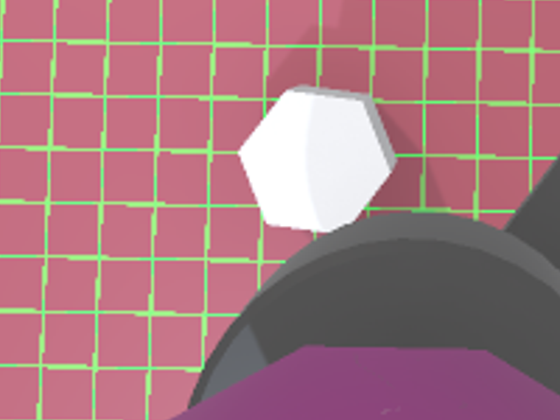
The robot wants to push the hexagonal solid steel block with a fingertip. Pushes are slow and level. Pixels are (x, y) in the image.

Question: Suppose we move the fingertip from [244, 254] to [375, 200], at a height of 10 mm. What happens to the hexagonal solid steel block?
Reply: It slides, and turns counterclockwise by about 60° (seen from above).

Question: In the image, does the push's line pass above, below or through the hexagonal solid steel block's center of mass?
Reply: Below it

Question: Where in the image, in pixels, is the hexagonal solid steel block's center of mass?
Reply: [321, 156]

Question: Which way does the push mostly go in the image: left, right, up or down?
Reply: right
